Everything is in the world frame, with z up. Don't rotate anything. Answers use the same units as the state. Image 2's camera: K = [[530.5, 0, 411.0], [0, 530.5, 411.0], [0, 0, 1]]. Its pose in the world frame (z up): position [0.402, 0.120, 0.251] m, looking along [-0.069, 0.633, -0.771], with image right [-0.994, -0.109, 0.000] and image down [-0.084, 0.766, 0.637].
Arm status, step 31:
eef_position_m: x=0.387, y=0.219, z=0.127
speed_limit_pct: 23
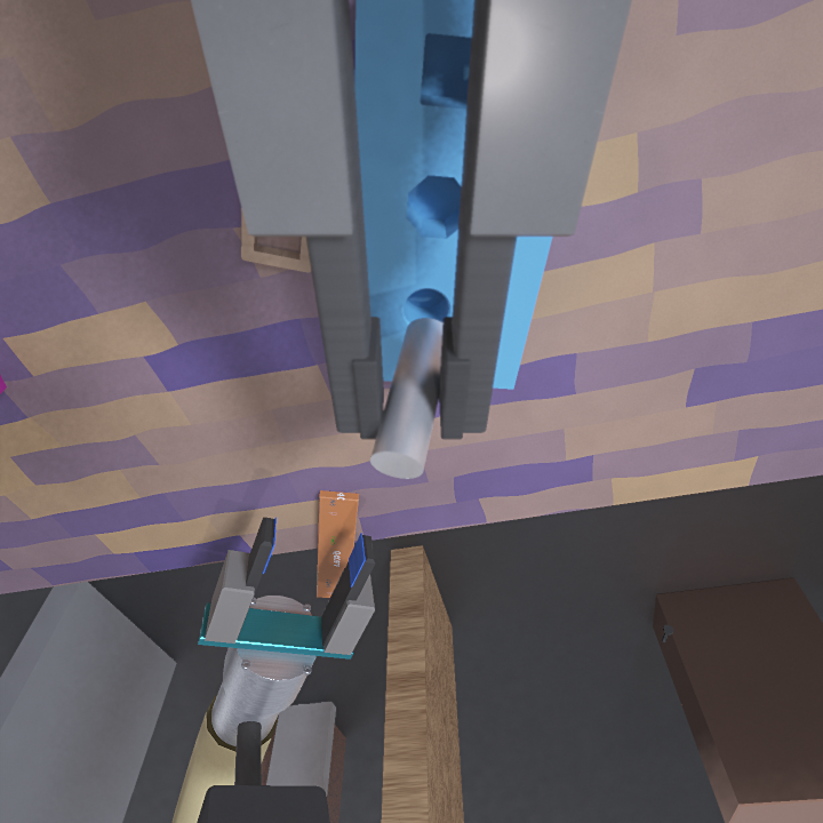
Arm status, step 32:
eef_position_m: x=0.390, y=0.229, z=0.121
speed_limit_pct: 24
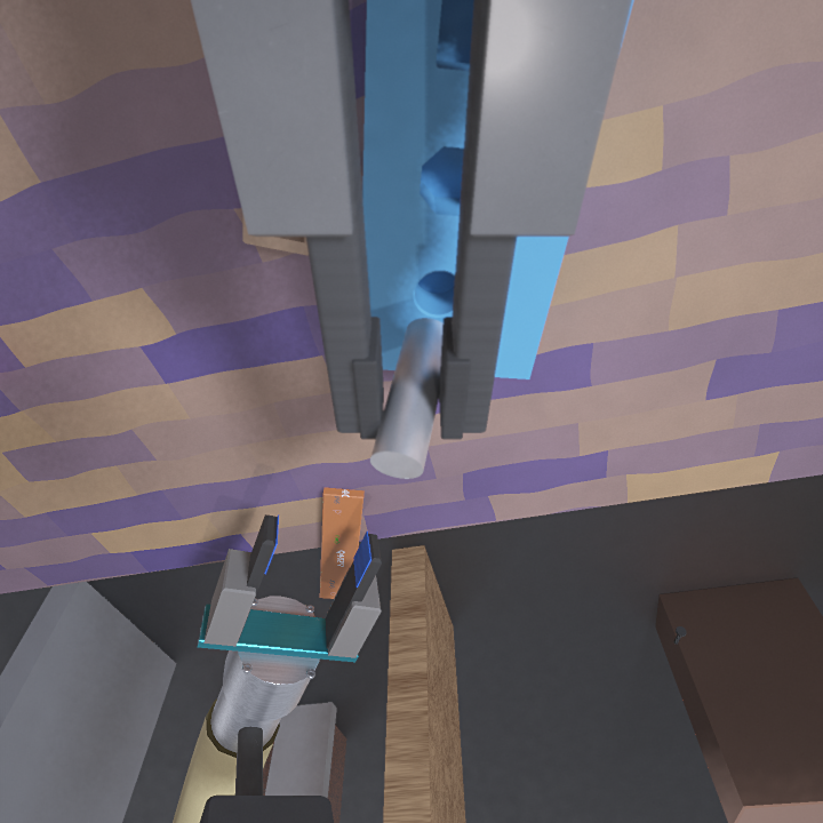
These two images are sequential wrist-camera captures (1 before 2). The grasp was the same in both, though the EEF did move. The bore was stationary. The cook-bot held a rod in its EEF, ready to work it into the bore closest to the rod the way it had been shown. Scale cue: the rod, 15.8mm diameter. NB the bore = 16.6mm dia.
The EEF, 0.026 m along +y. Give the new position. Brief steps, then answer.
Now at x=0.390, y=0.229, z=0.121
Move by x=0.000, y=0.026, z=0.000
x: 0.390 + 0.000 = 0.390
y: 0.229 + 0.026 = 0.255
z: 0.121 + 0.000 = 0.121
So: x=0.390, y=0.255, z=0.121
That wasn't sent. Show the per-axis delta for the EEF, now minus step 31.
x=0.003, y=0.010, z=-0.006
